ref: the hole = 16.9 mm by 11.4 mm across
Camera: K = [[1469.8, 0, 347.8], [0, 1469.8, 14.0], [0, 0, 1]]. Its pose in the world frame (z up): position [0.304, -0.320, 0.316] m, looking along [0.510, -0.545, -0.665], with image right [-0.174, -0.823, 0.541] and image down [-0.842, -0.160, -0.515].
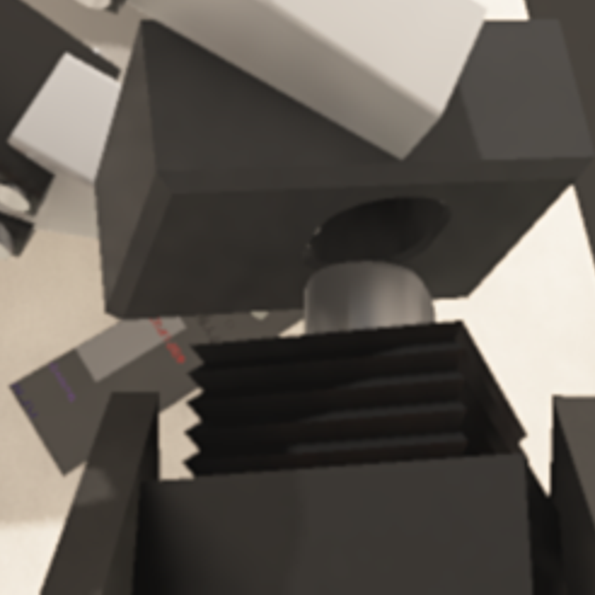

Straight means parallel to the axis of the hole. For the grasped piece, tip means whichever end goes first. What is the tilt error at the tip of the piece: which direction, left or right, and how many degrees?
Right, 9°
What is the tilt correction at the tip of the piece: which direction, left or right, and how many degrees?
Left, 9°
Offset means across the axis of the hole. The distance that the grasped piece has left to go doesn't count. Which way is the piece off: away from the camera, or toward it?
away
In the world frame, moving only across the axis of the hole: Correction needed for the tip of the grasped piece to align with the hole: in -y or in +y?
+y
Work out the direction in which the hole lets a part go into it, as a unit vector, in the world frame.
[1.00, 0.00, 0.03]
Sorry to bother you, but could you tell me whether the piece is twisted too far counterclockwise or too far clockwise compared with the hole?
Counterclockwise
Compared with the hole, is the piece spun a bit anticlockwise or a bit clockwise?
anticlockwise
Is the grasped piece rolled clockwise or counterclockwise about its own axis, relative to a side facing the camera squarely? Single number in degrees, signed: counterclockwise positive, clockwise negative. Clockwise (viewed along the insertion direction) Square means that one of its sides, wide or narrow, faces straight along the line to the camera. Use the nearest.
14
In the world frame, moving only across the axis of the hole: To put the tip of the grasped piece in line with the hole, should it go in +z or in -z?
+z
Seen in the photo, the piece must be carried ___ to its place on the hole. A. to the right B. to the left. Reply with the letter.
A
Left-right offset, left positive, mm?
1.4 mm
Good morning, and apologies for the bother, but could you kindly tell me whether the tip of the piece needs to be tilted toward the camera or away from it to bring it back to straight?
Toward
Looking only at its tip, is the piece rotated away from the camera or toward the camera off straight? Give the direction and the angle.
Away from the camera, 3°
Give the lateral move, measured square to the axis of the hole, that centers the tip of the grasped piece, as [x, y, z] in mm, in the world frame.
[-0.1, 1.2, 3.8]
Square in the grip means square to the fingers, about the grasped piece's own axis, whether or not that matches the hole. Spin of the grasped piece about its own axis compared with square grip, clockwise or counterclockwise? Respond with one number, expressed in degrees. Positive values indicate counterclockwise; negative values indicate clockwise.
16
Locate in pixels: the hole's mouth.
(376, 237)
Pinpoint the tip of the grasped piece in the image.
(371, 293)
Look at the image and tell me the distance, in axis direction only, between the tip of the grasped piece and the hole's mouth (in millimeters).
4.1 mm
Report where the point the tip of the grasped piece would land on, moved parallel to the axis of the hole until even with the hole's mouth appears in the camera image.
(364, 253)
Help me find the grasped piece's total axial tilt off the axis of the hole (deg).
10°
